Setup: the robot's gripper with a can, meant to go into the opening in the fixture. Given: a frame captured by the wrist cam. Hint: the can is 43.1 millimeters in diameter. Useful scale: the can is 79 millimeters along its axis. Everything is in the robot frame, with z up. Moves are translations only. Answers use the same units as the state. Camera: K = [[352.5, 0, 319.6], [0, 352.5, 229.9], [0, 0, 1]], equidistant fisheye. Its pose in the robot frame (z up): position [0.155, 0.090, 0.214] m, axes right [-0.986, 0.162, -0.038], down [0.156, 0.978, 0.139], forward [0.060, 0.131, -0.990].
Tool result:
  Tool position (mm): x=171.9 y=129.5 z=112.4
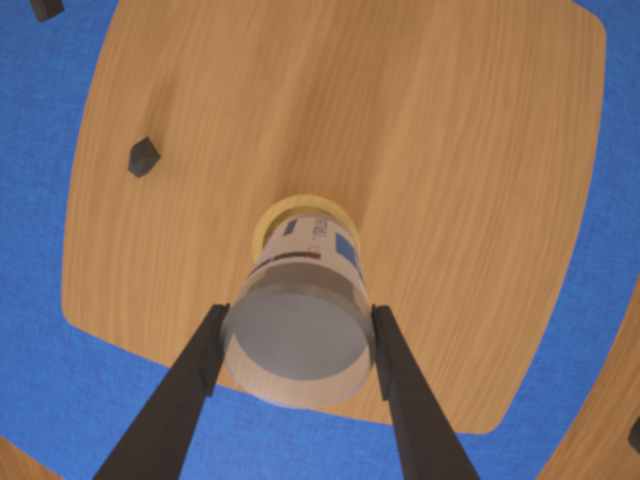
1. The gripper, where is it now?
x=171.9 y=129.5 z=112.4
